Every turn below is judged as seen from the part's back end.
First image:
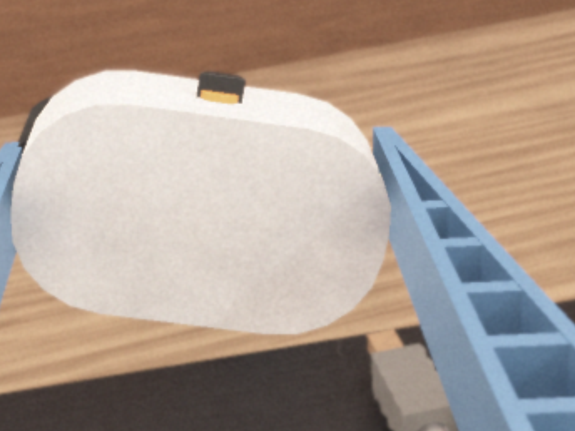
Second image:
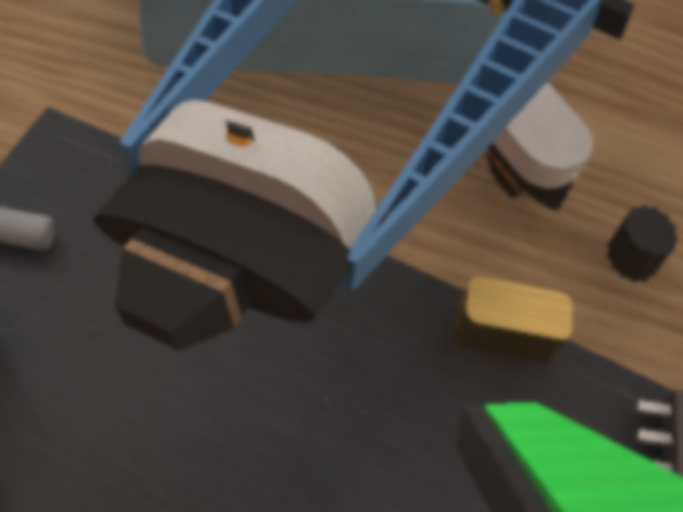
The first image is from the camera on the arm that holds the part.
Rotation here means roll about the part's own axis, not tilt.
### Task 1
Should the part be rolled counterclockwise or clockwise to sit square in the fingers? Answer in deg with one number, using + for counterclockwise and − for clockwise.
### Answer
+11

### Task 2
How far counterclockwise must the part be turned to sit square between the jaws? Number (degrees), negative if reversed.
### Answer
+11
